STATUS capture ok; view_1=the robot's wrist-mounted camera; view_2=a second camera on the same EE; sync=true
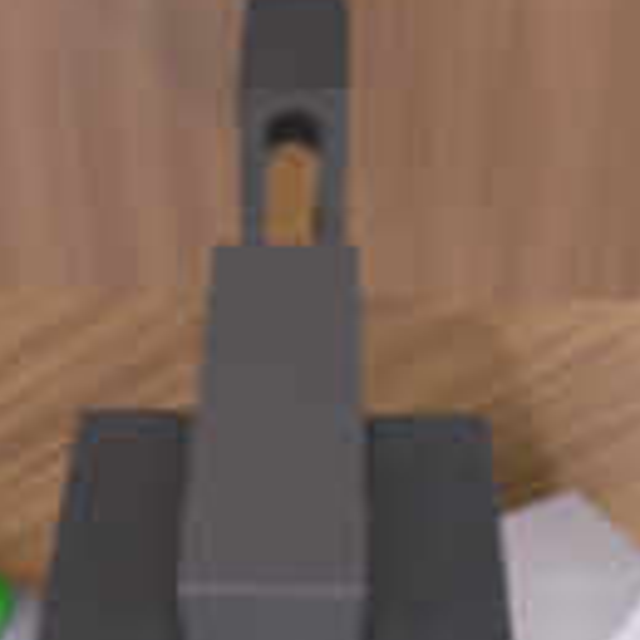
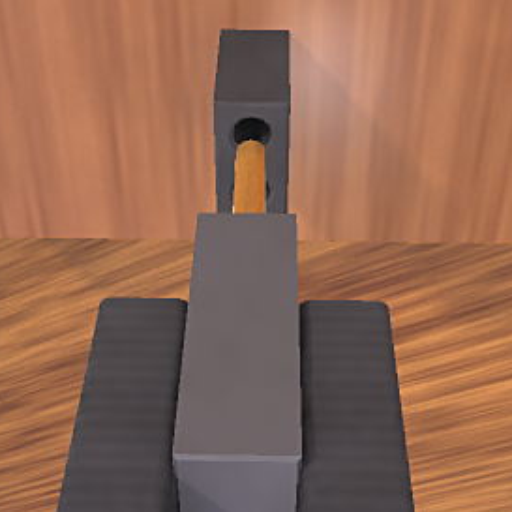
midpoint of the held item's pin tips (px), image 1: (292, 205)
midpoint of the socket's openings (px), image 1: (293, 182)
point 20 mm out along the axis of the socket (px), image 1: (286, 358)
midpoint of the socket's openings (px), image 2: (251, 165)
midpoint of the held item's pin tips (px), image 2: (251, 182)
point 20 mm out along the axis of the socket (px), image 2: (247, 288)
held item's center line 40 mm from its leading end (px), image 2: (239, 495)
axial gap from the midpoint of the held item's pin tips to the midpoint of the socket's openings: 3.0 mm
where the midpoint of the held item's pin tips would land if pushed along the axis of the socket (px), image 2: (251, 165)
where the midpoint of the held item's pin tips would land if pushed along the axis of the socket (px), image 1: (293, 182)
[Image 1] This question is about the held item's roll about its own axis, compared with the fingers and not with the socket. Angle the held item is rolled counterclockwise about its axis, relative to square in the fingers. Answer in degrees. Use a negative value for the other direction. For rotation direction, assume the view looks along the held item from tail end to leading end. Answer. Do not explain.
0.0
